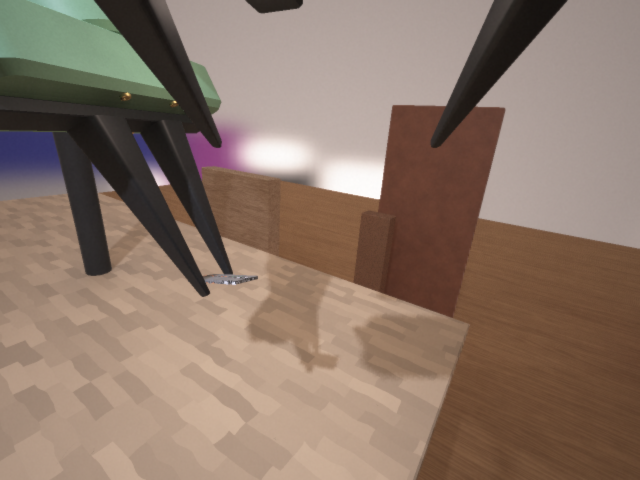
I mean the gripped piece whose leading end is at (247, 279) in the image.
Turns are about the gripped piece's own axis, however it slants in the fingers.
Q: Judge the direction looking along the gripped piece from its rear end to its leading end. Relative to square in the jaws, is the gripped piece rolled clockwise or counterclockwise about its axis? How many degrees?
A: 18 degrees counterclockwise
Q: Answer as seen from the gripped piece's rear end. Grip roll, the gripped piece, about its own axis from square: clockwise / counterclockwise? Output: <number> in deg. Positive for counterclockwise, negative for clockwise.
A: 18
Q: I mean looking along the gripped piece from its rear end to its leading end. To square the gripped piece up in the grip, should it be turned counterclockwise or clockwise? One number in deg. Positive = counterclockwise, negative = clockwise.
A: -18
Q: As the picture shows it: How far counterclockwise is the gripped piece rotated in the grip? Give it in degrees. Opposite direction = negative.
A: -18
